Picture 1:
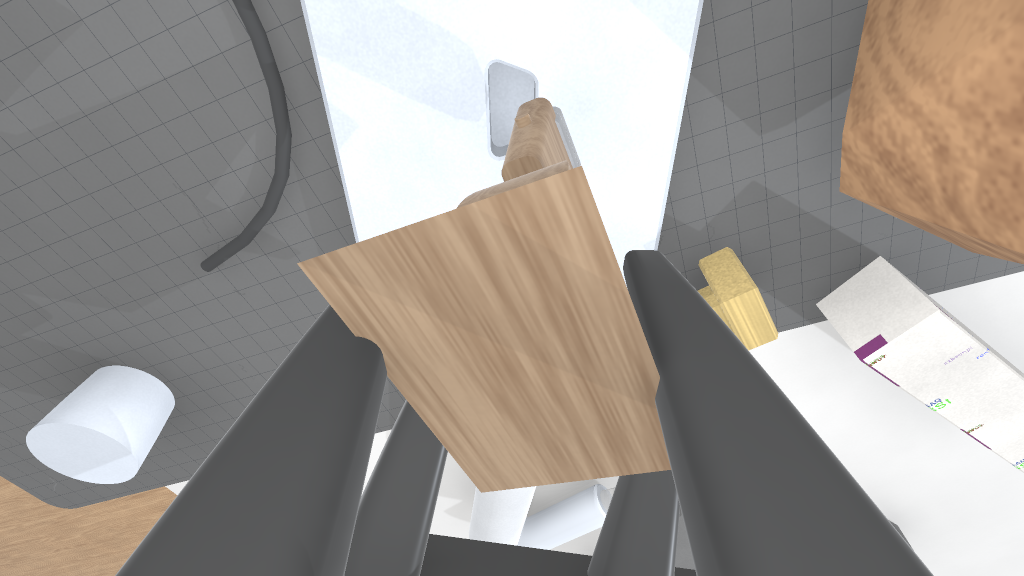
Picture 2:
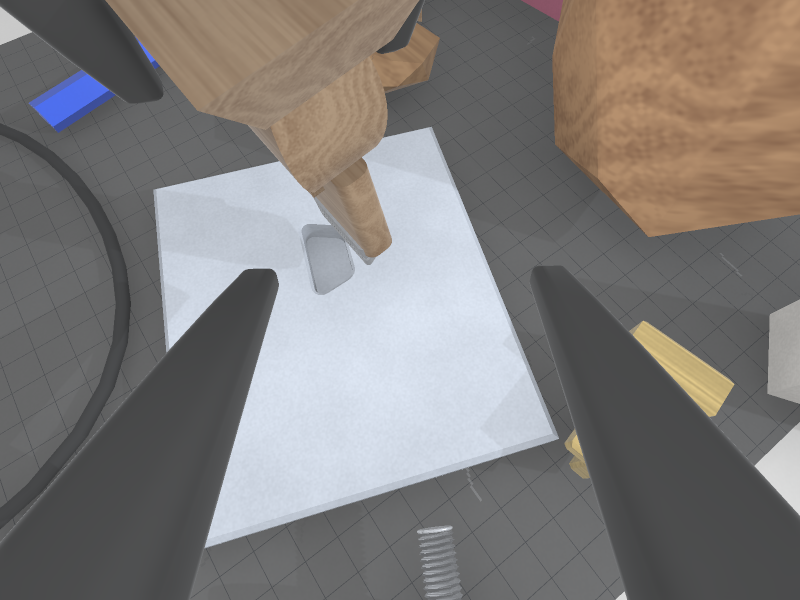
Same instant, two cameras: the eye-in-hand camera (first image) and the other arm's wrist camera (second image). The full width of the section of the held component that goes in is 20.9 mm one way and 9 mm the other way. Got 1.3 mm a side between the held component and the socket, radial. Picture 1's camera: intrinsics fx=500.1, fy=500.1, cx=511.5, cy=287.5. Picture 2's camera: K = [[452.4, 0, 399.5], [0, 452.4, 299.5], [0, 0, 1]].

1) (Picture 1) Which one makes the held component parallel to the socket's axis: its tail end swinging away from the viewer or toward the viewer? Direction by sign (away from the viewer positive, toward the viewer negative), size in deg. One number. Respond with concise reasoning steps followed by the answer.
Tip at [553, 139]
50 mm back along its center line: [535, 260]
If it were straight, that would be at [574, 252]
The difference has a component of 4.9 px away from the viewer
At about 5.35 px/mm, that's 4.9 / 5.35 = 0.9 mm
Its tail end leans asin(0.9 / 50) = 1° that way, so its tip points toward the viewer
=> -1
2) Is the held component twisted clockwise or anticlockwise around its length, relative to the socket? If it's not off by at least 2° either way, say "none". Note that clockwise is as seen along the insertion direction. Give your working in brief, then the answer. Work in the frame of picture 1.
Across its tip, its midline runs from [538, 145] to [569, 134]
Matched to the socket, that would run from [537, 139] to [570, 140]
So it's rolled about 23° anticlockwise
=> Anticlockwise
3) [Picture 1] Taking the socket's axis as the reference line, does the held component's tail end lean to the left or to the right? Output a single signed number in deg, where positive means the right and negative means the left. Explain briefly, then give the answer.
Tip at [553, 139]
50 mm back along its center line: [535, 260]
If it were straight, that would be at [574, 252]
The difference has a component of 40.4 px to the left
At about 6.39 px/mm, that's 40.4 / 6.39 = 6.3 mm
Its tail end leans asin(6.3 / 50) = 7° that way, so its tip points to the right
=> -7
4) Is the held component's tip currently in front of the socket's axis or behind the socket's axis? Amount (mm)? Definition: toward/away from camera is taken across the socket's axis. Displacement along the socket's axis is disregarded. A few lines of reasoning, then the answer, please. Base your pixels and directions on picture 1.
Picture 1: tip at [553, 139], socket at [512, 112]
Picture 2: tip at [359, 233], socket at [327, 253]
Let g be the gap along the axis, d the offset away from picture 1's camera, and s the offset to the right in picture 1
s ≈ 9.4 mm
In picture 1 it looks 6.0 mm out along the axis: 0.29 g + 0.95 d - 0.12 s = 6.0
In picture 2 it looks 2.6 mm out along the axis: 0.51 g - 0.86 d + 0.04 s = 2.6
Solving: g = 11.2 mm, d = 4.1 mm
=> 4.1 mm behind
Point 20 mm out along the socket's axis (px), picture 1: [512, 140]
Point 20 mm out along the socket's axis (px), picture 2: [314, 212]
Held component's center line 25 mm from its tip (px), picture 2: [335, 176]
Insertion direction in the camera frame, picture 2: [0.01, 0.40, 0.92]
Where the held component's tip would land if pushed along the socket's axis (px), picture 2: [362, 253]
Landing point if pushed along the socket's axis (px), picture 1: [550, 124]
